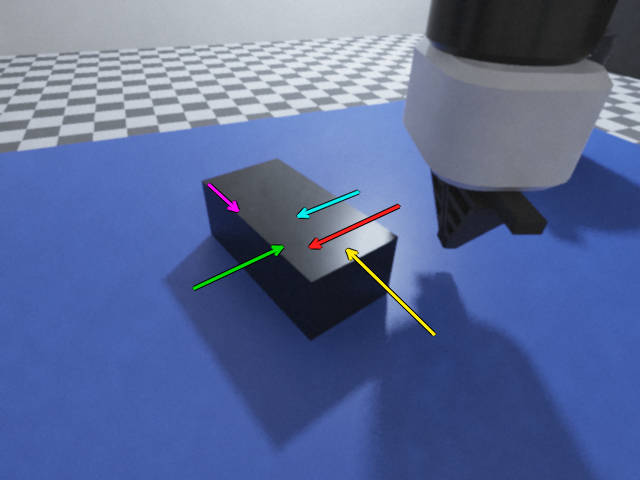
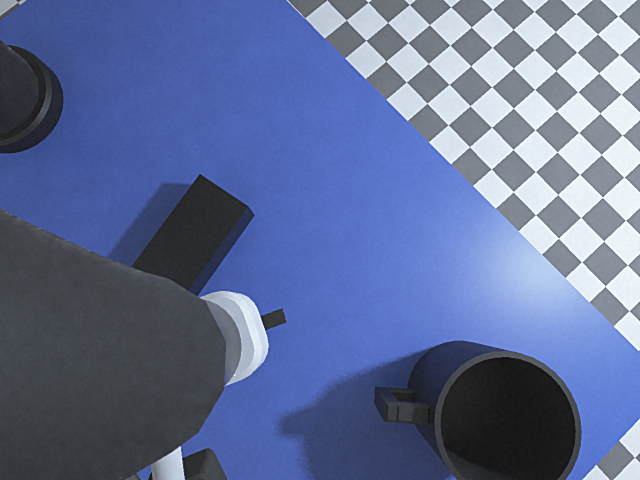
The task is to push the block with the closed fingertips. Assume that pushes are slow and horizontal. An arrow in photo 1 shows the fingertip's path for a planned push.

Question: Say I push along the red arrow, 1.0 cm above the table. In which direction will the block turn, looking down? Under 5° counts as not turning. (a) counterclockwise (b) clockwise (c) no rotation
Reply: b

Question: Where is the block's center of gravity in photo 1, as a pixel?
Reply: (291, 235)
